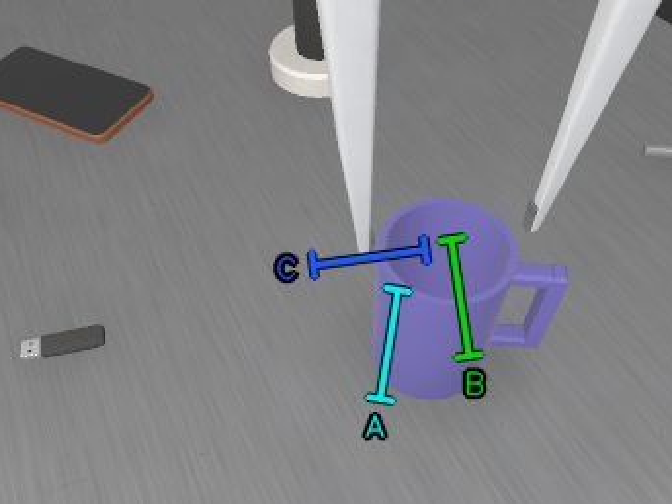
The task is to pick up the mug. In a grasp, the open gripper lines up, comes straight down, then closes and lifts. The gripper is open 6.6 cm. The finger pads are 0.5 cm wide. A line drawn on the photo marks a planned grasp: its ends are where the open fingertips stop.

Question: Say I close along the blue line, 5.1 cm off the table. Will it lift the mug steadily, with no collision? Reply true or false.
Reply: false
